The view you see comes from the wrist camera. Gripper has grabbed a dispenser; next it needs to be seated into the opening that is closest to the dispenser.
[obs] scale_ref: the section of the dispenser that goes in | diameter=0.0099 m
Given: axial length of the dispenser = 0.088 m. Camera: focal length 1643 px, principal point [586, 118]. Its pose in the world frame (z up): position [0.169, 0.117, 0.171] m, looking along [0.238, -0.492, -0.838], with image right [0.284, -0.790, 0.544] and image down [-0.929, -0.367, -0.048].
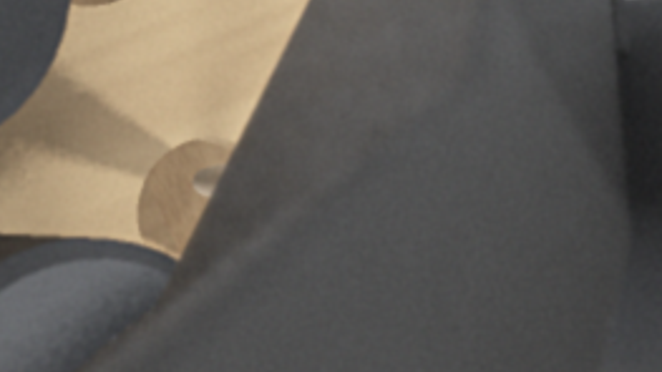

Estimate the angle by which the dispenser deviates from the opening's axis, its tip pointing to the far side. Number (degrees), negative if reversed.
+1

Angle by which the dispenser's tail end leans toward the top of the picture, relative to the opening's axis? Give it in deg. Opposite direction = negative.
-1

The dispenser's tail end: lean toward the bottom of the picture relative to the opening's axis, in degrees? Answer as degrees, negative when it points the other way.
+1

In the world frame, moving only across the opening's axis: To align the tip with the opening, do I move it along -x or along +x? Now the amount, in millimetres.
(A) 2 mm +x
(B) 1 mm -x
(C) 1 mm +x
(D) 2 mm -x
D

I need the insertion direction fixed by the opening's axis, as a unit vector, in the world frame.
[0.00, 0.00, -1.00]

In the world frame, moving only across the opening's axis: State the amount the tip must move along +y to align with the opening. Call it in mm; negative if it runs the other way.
-2

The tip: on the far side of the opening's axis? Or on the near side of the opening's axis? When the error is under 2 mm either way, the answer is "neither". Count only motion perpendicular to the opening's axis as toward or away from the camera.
neither

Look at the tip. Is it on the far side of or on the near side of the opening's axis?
near side

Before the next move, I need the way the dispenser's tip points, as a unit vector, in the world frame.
[0.03, -0.01, -1.00]
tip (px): [206, 181]
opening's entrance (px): [211, 212]
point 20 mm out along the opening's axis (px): [322, 212]
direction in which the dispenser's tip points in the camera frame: [-0.52, 0.02, 0.85]
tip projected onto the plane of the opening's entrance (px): [200, 181]
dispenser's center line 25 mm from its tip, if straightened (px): [350, 175]
